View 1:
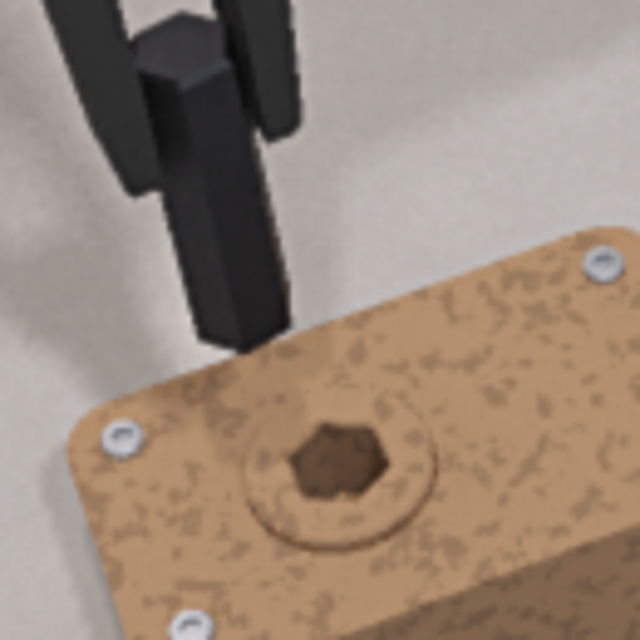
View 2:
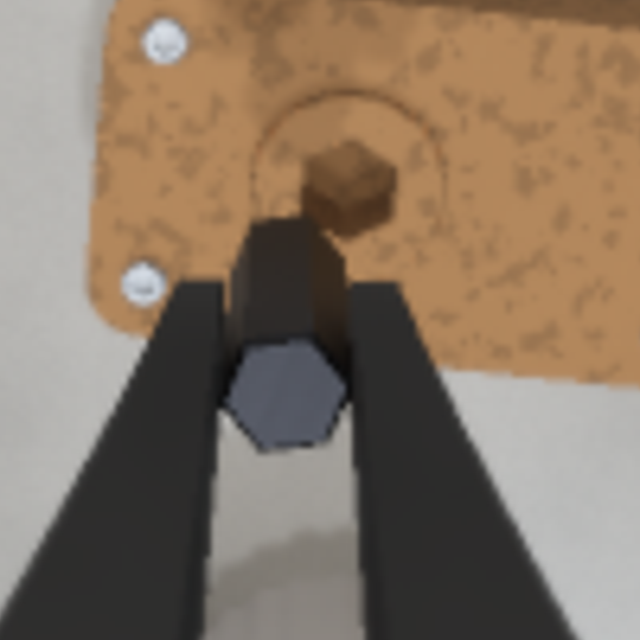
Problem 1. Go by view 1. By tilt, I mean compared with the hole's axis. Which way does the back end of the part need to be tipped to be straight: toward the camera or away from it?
The back end needs to be tipped toward the camera.
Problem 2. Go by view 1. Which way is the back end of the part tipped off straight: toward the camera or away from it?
The back end is tipped away from the camera.
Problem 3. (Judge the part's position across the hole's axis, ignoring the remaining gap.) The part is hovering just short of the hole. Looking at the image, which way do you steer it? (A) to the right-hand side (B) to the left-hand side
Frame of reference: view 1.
A
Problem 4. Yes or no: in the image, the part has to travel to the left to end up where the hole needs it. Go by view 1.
No
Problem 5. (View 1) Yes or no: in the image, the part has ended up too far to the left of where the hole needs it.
Yes
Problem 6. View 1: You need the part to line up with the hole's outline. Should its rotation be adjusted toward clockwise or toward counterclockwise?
It should be adjusted toward counterclockwise.
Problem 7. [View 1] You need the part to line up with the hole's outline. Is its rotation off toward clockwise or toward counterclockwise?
It's off toward clockwise.
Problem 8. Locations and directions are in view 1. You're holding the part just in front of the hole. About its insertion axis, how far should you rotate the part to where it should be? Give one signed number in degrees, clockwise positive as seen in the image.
-16°
